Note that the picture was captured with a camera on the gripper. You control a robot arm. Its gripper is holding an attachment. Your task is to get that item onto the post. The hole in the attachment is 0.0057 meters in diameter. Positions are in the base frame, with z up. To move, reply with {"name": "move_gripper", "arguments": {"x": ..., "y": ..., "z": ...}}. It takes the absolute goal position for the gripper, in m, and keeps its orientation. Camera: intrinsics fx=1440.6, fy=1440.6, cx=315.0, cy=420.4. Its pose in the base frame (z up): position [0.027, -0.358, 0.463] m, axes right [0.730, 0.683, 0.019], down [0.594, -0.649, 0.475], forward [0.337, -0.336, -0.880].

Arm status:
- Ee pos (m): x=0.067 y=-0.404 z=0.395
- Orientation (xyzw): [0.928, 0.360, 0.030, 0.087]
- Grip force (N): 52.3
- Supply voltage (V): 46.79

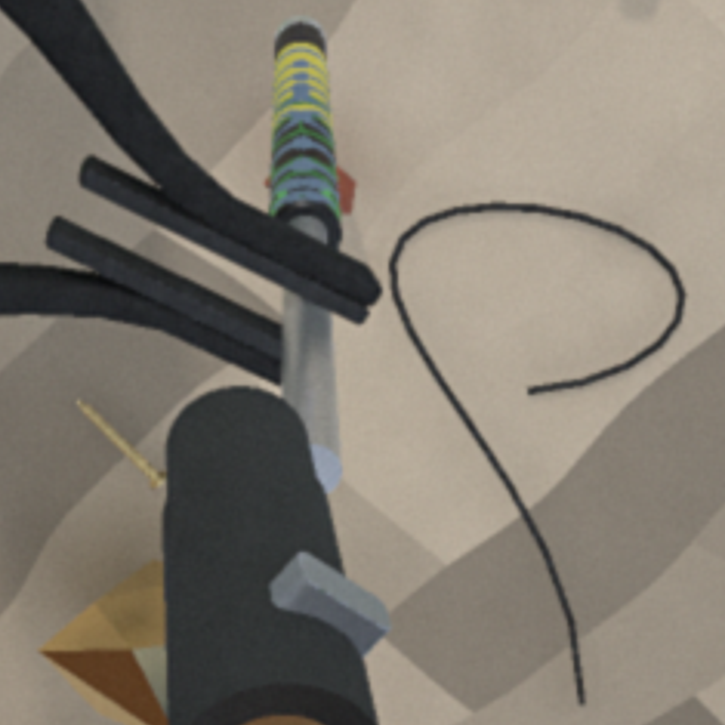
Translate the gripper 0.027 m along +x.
{"name": "move_gripper", "arguments": {"x": 0.094, "y": -0.404, "z": 0.395}}

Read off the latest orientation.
[0.928, 0.360, 0.030, 0.087]
